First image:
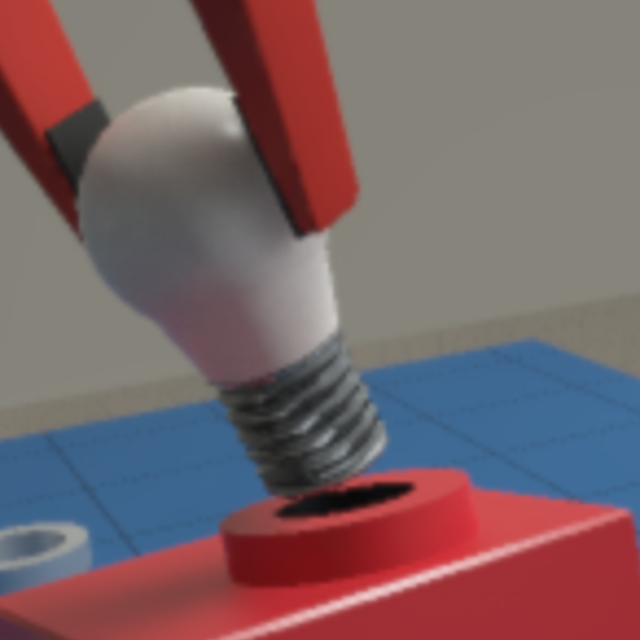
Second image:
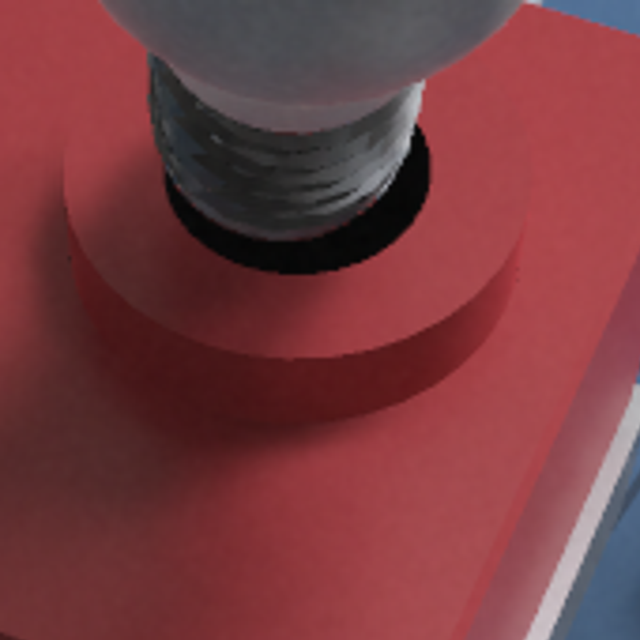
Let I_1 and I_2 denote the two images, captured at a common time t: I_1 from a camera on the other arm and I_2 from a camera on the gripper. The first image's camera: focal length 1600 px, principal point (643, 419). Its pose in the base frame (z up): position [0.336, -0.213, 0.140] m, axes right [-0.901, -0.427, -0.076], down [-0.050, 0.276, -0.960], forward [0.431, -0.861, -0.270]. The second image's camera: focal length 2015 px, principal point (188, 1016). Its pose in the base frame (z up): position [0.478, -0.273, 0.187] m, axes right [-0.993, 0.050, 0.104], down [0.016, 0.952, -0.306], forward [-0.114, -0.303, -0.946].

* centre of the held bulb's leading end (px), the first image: (327, 462)
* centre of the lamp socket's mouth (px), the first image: (345, 499)
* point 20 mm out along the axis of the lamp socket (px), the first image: (314, 341)
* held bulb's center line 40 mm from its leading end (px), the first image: (185, 170)
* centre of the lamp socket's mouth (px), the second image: (297, 167)
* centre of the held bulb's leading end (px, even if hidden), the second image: (280, 116)
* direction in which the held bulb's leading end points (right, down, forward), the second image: [0.00, 0.00, 1.00]
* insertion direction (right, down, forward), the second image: [0.02, 0.36, 0.93]
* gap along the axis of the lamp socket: 5 mm
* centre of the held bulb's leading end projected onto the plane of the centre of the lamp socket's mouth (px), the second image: (279, 175)
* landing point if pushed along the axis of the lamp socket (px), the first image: (334, 501)
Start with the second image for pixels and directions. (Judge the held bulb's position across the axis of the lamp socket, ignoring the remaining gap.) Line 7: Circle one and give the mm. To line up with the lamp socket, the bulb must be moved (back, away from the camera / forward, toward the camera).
Back, away from the camera, 1 mm
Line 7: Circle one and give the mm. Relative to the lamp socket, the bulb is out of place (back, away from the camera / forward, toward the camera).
Forward, toward the camera, 1 mm
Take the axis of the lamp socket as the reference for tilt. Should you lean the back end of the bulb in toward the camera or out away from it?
away
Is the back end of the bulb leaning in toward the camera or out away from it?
toward
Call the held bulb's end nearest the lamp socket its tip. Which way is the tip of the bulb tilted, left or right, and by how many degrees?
Left, 2.2 degrees
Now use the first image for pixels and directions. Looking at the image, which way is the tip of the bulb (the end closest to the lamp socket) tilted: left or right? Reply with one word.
right
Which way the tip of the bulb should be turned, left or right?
It should be turned to the left.
